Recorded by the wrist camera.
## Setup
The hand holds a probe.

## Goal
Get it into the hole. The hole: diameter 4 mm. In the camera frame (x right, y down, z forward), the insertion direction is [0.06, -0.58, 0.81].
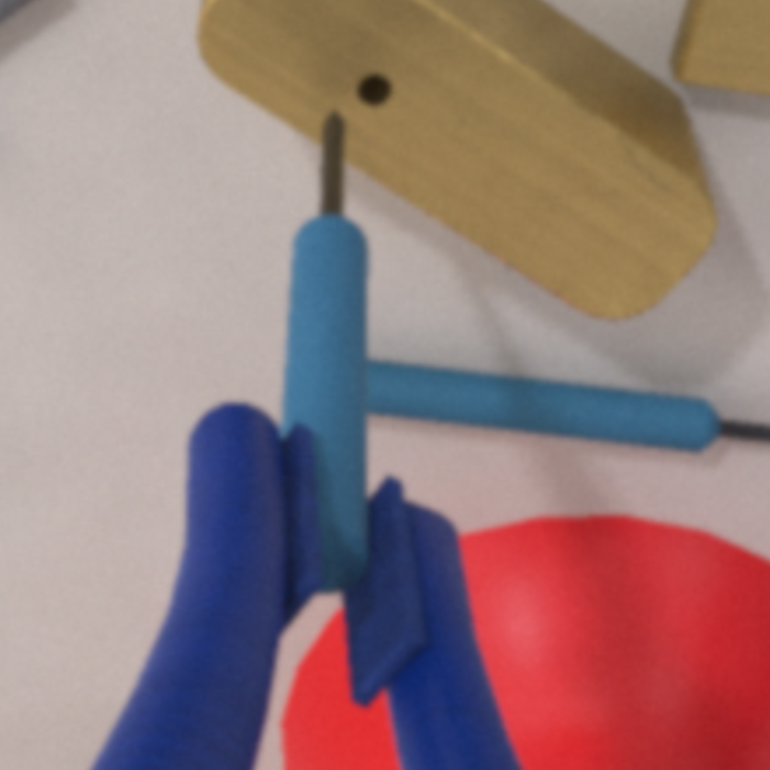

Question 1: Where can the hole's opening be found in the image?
[374, 90]
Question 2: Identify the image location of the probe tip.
[334, 110]
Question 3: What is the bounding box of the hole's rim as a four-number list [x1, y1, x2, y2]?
[356, 73, 391, 106]
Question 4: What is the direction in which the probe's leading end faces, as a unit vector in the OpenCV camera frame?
[0.06, -0.58, 0.81]
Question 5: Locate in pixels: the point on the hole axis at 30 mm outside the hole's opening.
[374, 215]
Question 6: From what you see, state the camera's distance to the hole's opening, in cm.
23.8 cm
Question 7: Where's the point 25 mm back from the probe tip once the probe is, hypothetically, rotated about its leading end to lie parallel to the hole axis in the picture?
[331, 214]
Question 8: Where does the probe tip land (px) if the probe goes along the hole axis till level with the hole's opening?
[335, 102]
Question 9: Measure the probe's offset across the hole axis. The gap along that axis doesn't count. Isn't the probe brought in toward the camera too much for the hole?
No
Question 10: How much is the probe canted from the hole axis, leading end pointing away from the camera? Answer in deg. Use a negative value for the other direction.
0.0
